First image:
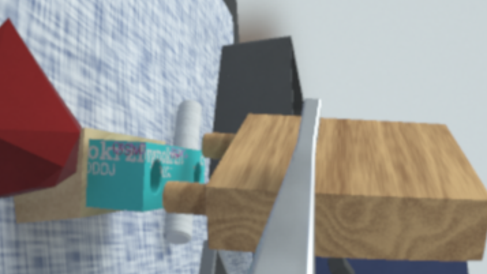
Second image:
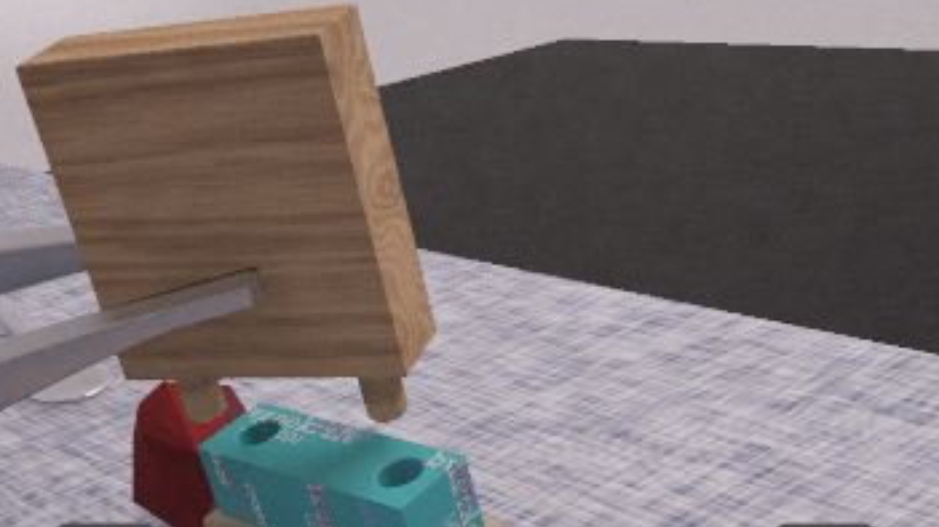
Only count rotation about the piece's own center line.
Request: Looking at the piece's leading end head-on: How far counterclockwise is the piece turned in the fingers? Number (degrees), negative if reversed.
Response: 26

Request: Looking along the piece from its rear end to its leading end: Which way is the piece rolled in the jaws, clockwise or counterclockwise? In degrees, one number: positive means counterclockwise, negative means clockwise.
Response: -26

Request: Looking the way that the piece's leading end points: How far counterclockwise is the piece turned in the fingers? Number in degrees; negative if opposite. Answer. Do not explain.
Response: -26

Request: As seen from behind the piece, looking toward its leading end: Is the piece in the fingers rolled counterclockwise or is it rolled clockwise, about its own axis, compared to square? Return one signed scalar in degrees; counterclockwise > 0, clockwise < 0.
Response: -26
